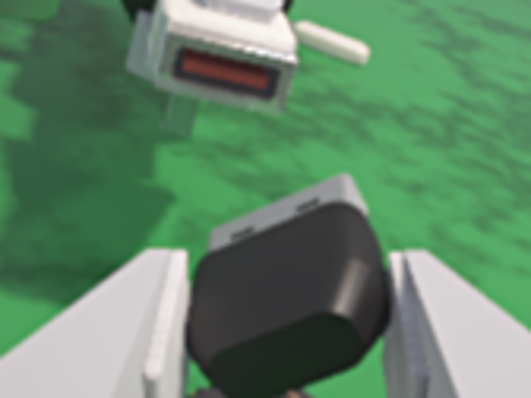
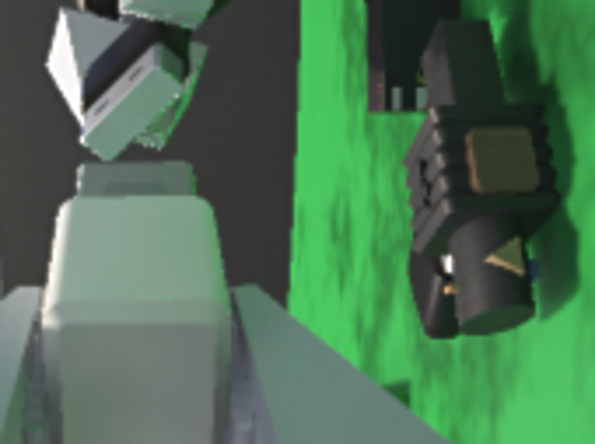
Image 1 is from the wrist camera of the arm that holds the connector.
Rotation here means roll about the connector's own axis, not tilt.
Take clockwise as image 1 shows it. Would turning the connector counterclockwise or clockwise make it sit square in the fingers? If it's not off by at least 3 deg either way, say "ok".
Clockwise
